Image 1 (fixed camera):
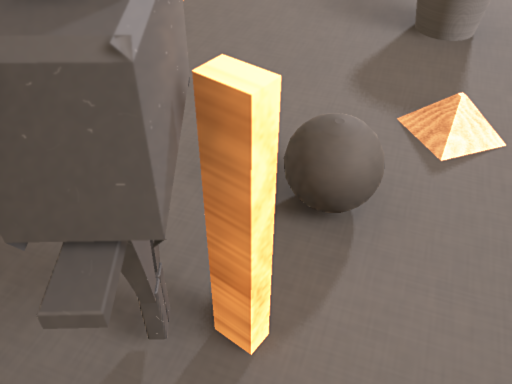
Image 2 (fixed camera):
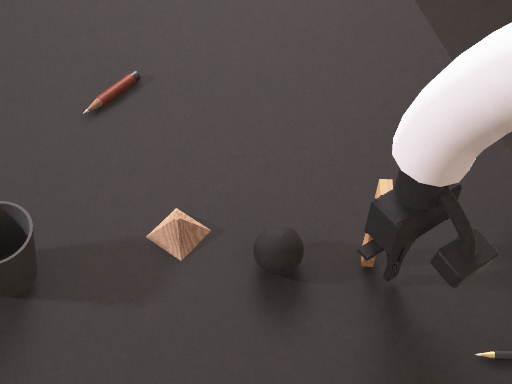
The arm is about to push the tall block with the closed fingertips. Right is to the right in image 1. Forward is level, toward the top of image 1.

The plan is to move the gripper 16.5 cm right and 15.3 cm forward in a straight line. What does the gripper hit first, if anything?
The tall block
